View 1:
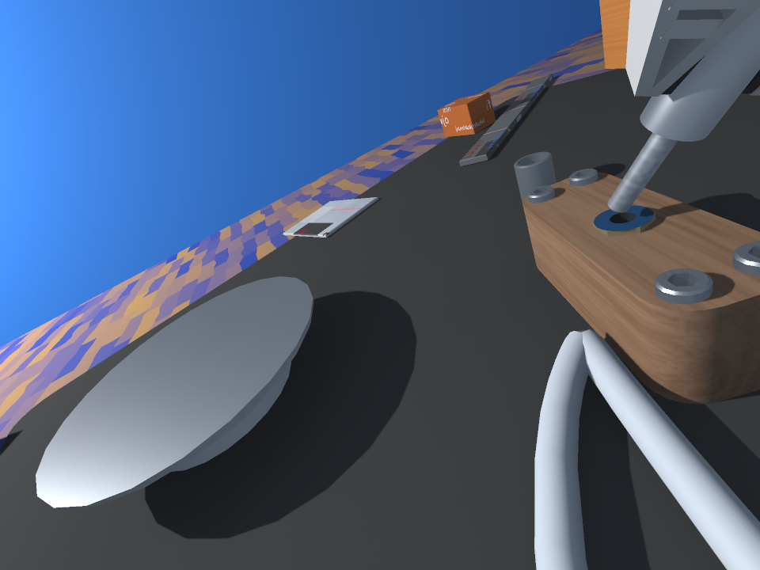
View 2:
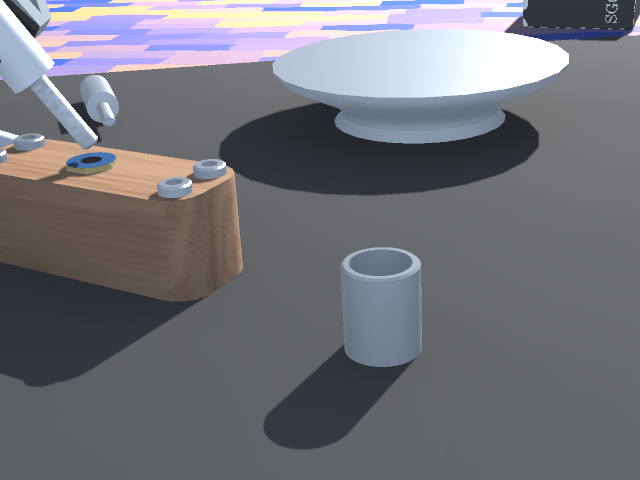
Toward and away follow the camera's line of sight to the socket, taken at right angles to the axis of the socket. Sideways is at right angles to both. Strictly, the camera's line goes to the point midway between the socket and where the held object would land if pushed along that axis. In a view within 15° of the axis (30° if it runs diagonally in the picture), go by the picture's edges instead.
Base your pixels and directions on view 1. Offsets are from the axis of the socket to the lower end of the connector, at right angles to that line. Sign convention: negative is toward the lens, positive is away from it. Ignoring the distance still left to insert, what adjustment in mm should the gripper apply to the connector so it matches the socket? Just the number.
1
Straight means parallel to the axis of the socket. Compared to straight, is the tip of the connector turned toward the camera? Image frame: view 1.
No
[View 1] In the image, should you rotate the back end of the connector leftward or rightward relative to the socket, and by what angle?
Leftward, 29°
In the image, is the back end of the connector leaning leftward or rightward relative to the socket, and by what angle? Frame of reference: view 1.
Rightward, 29°
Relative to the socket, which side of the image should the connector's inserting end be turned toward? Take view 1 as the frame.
Right
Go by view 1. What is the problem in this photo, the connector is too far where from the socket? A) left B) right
A
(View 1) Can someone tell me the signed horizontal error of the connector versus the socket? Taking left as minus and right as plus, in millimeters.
-1 mm
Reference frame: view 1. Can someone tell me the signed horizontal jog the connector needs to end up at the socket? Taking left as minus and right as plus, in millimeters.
+1 mm
